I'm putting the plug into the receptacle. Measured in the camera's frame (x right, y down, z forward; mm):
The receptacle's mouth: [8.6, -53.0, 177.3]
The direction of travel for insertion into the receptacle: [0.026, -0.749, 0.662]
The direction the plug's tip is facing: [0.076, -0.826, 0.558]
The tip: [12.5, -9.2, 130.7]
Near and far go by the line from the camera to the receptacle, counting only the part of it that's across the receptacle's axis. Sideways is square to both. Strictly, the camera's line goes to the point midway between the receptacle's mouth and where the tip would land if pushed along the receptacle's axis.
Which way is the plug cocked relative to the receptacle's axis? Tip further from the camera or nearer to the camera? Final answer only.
nearer
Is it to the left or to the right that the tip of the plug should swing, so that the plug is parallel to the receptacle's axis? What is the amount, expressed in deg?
3° left
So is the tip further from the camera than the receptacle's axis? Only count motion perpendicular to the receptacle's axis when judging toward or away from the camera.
no
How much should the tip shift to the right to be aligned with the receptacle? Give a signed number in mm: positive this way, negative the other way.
-6.0
